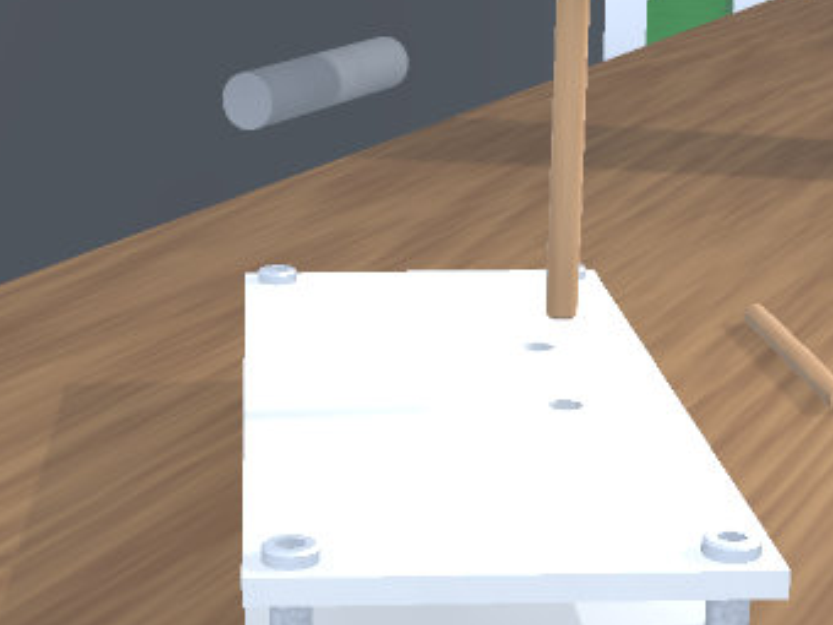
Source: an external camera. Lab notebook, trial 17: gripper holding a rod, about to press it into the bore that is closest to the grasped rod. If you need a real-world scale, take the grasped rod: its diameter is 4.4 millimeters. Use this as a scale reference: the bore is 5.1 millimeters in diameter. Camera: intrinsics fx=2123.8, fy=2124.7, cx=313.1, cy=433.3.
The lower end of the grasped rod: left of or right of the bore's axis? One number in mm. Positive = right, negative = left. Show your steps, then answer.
Lower end at (561,316), bore at (564,404)
Gap along the axis ≈ 12.6 mm
Pushed straight in, it lands at (558,404)
Its miss has a component of 6.2 px left
Scale that way ≈ 7.19 px/mm
Offset = 6.2 / 7.19 = 0.9 mm
Final answer: -0.9

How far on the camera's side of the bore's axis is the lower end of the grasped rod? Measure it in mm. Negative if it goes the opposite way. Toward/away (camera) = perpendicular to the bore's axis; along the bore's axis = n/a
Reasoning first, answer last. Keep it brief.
Lower end at (561,316), bore at (564,404)
Gap along the axis ≈ 12.6 mm
Pushed straight in, it lands at (558,404)
Its miss has a component of 0.7 px farther from the camera
Scale that way ≈ 2.09 px/mm
Offset = 0.7 / 2.09 = 0.3 mm
Final answer: -0.3
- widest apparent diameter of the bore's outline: 37 px
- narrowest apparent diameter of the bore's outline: 11 px
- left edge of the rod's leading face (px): (548,316)
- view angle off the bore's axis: 73°
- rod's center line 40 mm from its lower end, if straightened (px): (570,24)
